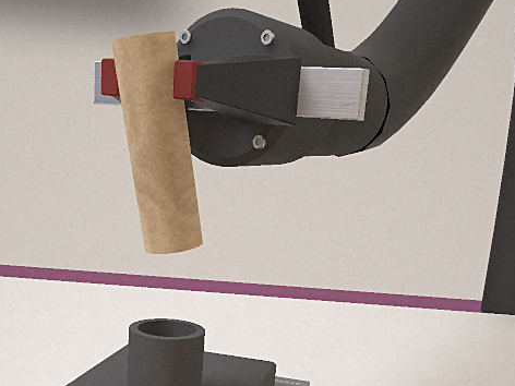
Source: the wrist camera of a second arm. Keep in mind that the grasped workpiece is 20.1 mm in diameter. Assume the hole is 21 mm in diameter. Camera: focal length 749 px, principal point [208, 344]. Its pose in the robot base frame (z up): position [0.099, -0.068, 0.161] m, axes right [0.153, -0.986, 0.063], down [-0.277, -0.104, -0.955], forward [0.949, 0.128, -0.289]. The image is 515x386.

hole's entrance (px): [167, 328]
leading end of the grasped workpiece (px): [173, 246]
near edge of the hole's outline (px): [166, 336]
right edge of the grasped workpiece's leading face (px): [202, 242]
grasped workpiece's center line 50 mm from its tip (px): [151, 94]
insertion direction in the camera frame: [-0.06, 0.96, 0.29]
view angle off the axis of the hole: 74°
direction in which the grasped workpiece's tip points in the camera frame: [0.13, 0.93, 0.35]
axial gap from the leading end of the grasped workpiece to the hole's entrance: 29.1 mm
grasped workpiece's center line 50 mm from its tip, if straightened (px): [181, 93]
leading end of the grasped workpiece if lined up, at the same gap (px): [171, 246]
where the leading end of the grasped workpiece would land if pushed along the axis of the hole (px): [169, 327]
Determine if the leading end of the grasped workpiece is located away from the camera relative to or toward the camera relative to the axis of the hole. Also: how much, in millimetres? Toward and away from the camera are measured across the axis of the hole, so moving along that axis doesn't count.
away, 1.3 mm
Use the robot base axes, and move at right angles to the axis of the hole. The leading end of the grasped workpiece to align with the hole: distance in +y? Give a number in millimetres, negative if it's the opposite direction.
+0.6
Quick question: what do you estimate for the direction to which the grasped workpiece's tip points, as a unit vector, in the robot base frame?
[0.10, -0.18, -0.98]
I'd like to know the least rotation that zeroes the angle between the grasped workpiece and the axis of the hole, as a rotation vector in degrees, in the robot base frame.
[10, 6, 0]
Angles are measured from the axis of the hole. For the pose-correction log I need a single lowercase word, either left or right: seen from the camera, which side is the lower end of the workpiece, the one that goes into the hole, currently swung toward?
right
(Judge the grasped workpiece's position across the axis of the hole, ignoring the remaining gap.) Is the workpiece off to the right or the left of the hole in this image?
The right
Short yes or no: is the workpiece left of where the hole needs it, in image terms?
No
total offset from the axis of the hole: 1.6 mm
